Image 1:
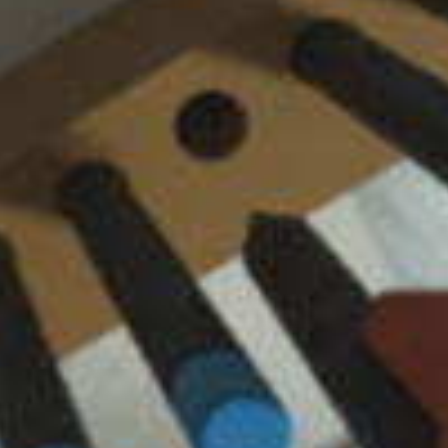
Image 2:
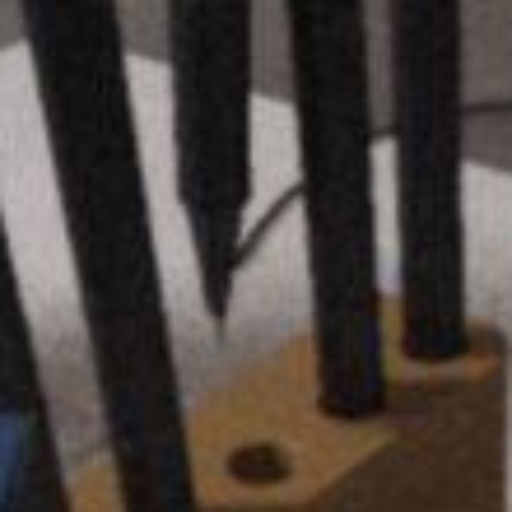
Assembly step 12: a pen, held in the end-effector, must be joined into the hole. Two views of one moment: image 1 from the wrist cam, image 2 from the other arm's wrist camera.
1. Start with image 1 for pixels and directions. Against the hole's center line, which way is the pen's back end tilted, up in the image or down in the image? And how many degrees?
3° up
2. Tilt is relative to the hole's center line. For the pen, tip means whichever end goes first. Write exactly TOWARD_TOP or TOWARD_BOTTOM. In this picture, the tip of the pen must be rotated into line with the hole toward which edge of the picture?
TOWARD_TOP
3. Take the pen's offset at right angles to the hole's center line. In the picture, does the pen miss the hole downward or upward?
It misses downward in the picture.
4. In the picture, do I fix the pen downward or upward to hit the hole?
Fix it upward in the picture.
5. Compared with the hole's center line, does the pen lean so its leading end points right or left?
Right
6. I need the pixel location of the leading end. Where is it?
x=251, y=212
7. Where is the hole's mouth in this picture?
x=209, y=125
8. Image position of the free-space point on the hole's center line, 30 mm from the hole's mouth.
x=258, y=175
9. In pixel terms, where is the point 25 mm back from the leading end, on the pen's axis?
x=282, y=253
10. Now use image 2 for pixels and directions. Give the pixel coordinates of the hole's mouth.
x=263, y=462
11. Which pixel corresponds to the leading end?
x=218, y=348
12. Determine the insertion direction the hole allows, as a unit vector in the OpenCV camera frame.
[0.09, 0.80, 0.59]
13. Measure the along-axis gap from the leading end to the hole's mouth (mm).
15.5
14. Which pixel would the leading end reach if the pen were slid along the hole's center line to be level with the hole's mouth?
x=230, y=433
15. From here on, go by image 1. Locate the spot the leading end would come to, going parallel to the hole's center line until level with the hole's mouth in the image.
x=227, y=184
